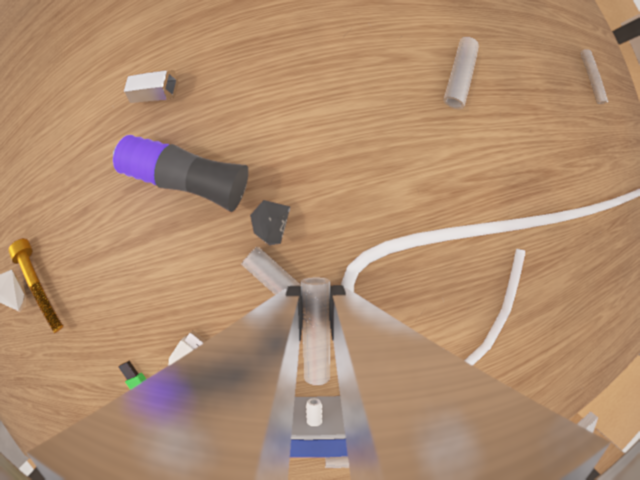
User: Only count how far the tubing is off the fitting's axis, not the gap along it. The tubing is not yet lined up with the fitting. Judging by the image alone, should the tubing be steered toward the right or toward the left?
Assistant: Toward the left

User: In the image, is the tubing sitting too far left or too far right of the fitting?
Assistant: Right

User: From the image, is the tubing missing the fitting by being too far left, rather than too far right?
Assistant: No
